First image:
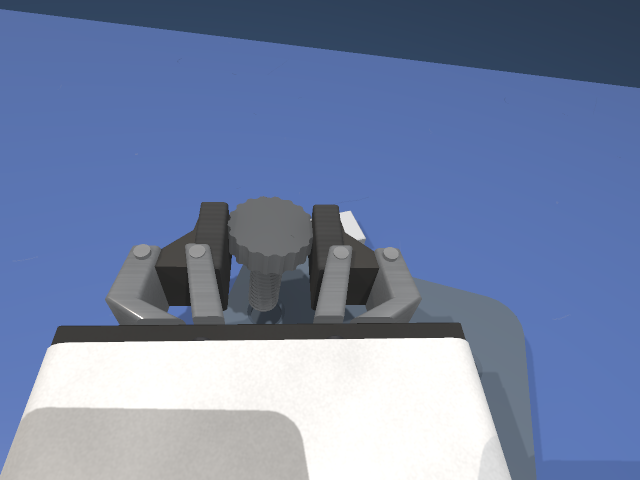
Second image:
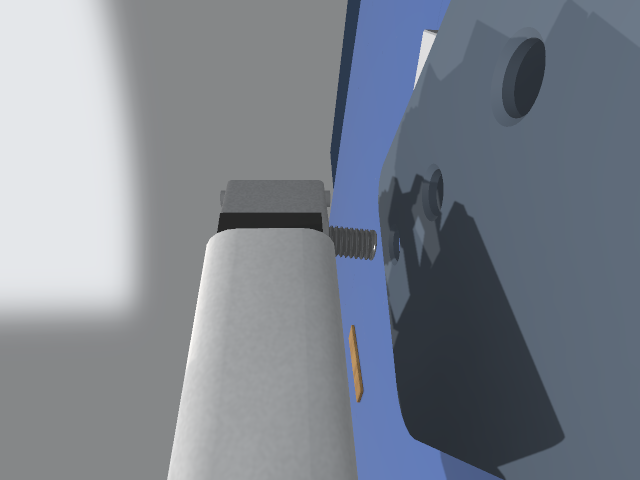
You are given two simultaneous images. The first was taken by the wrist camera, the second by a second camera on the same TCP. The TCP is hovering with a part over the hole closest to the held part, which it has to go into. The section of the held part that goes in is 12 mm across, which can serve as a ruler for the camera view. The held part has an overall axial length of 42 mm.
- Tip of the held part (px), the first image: (263, 300)
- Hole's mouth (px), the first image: (266, 310)
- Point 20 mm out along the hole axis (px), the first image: (266, 284)
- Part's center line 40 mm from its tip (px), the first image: (271, 228)
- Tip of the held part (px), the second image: (373, 245)
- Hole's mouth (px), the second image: (394, 244)
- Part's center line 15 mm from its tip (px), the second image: (334, 241)
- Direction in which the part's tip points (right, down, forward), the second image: [0.99, 0.11, 0.08]
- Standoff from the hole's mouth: 7.5 mm
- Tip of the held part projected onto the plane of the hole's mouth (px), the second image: (393, 245)
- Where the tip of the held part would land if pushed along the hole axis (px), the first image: (263, 309)
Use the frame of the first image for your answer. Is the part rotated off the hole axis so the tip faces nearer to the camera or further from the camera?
Nearer
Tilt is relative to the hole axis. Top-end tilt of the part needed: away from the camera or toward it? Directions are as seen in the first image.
The top end needs tilting 5° toward the camera.
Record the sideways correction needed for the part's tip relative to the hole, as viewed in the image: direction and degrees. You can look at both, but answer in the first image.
Right, 4°
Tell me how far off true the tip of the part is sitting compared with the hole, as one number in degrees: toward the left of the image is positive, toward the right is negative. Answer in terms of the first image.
4°
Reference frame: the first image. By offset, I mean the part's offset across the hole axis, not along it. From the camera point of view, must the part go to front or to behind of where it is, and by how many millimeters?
To front, 0.7 mm
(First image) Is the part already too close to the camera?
No
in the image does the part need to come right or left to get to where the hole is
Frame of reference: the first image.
right
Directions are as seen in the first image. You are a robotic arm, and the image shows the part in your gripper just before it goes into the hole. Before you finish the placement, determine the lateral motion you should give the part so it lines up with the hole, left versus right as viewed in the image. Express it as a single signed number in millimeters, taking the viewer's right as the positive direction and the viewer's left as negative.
+1.2 mm
